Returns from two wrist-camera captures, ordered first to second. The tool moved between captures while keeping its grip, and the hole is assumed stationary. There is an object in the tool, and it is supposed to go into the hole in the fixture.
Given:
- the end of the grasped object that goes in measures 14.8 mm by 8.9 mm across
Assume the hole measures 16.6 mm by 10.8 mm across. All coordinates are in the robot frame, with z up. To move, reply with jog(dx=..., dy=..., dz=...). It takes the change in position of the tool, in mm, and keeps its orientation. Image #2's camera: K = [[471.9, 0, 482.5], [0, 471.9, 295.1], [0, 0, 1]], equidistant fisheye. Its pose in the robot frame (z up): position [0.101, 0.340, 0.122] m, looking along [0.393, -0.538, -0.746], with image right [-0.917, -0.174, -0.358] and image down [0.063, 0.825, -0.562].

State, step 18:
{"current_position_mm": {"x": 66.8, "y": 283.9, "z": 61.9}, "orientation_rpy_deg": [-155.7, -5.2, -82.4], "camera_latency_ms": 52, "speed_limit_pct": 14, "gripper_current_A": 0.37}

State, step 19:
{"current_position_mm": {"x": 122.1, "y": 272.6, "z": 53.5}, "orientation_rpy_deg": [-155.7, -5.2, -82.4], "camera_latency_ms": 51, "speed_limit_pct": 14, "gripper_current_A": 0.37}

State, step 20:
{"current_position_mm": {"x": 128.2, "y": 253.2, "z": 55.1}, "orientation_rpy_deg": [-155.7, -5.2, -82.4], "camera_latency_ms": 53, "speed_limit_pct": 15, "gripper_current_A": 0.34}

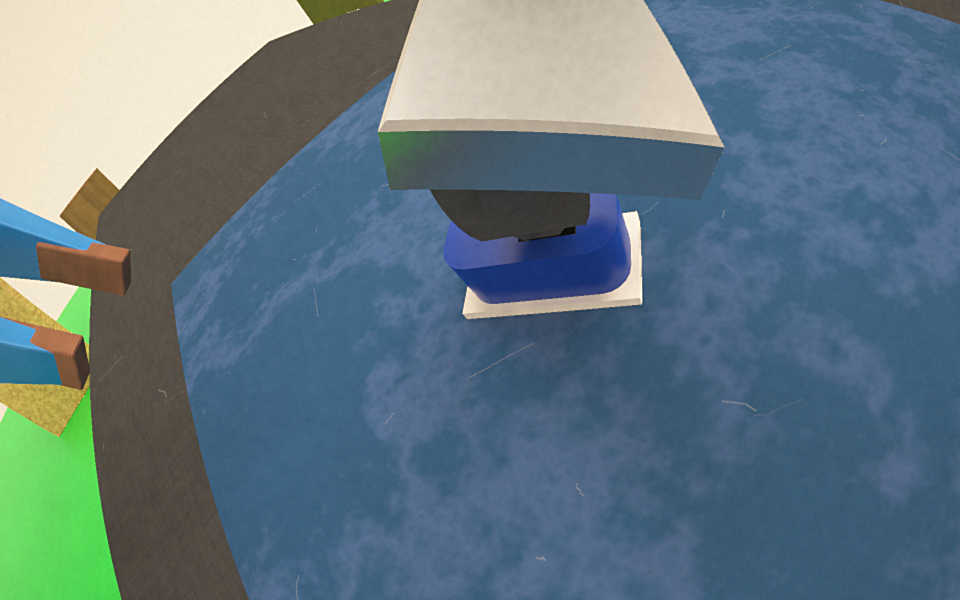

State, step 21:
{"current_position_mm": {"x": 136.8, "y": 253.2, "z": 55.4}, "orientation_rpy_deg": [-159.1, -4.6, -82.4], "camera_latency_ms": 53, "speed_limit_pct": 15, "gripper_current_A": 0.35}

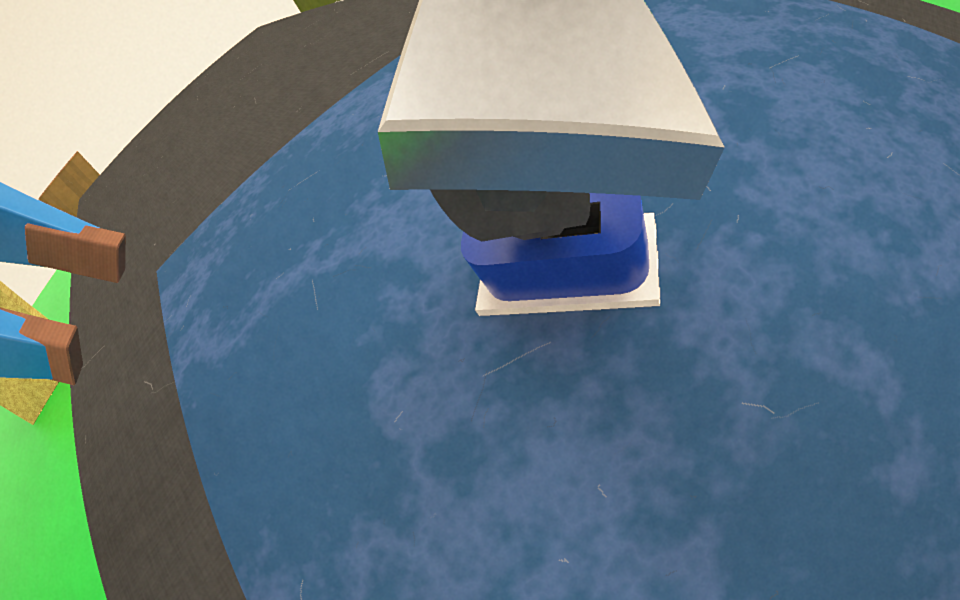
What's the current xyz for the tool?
{"x": 136.8, "y": 253.2, "z": 55.4}
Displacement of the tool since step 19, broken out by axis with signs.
{"x": 14.7, "y": -19.4, "z": 1.9}
